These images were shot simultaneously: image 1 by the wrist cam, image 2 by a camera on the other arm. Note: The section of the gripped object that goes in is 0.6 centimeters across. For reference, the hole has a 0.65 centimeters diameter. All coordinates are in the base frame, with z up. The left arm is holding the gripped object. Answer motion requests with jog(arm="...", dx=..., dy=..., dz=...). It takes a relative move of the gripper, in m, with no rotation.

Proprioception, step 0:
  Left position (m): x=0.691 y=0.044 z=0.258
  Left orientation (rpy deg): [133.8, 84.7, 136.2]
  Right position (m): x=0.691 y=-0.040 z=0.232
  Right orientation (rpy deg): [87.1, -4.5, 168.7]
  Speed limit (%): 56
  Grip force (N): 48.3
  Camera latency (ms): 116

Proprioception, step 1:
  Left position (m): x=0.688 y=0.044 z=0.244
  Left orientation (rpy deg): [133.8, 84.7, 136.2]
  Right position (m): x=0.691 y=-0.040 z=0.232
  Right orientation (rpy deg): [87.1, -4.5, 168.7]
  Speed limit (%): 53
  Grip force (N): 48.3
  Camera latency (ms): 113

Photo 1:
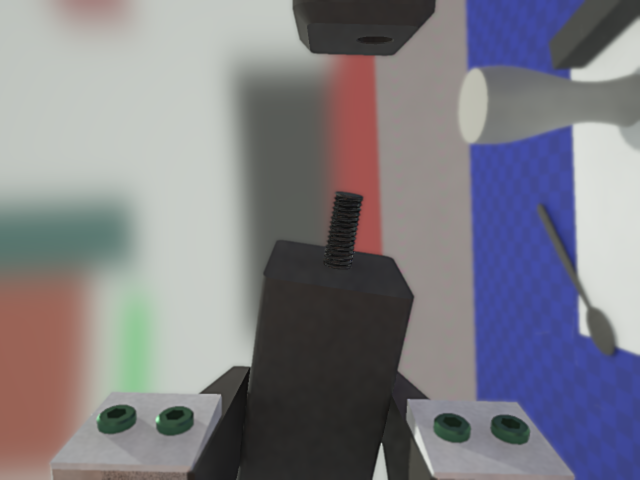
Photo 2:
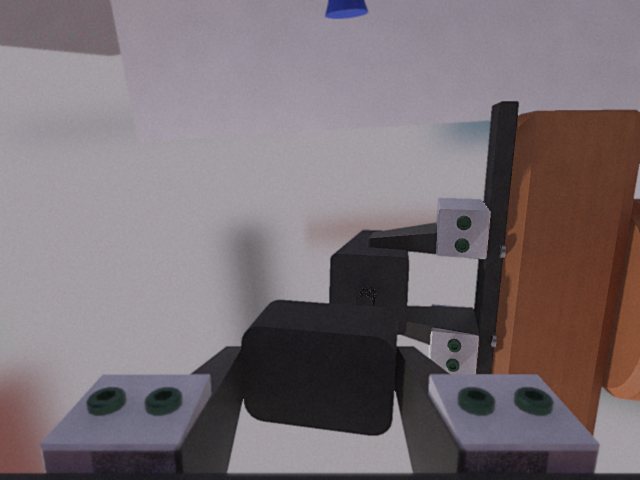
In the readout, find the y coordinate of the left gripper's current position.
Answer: 0.044
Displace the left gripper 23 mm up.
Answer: jog(arm="left", dx=0.000, dy=0.000, dz=0.023)
